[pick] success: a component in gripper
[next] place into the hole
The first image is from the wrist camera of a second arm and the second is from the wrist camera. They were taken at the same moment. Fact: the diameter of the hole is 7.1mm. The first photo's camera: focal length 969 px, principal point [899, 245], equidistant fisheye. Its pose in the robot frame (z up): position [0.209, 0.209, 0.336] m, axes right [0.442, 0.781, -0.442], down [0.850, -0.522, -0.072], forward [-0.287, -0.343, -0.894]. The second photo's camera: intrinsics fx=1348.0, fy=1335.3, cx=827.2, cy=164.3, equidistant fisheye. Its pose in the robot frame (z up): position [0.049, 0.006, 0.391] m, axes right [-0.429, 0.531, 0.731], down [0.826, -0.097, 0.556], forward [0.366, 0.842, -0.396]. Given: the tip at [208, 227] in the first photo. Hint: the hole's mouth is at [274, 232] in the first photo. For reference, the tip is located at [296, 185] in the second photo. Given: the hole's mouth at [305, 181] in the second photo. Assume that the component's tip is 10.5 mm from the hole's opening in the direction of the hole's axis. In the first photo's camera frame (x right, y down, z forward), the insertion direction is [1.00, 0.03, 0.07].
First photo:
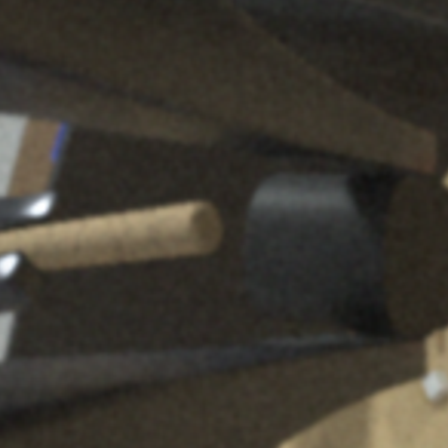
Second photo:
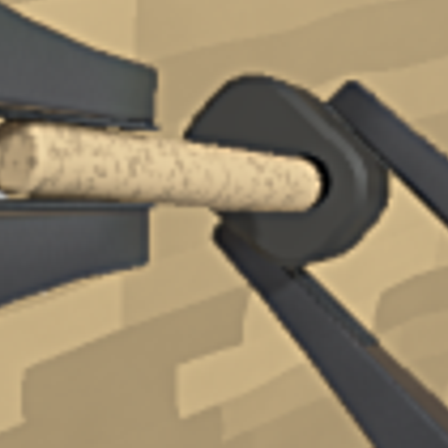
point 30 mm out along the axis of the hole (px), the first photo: [114, 226]
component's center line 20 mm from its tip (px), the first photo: [120, 238]
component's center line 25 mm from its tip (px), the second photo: [206, 176]
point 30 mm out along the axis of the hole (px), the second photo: [247, 179]
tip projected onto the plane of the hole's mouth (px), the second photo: [314, 186]
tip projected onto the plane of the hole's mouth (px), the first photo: [269, 229]
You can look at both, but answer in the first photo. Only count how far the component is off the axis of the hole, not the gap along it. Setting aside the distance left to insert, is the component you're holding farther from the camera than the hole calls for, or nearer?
Nearer
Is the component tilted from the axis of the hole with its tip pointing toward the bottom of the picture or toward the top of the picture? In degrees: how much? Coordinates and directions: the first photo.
6° up
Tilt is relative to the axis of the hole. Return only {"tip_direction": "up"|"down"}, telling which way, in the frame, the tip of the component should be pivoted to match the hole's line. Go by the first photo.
{"tip_direction": "down"}
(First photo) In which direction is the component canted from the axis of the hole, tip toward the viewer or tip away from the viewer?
toward
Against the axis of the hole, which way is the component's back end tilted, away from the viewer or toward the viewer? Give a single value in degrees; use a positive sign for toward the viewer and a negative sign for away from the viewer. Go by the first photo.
-9
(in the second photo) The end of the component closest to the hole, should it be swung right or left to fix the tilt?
It should be swung left.
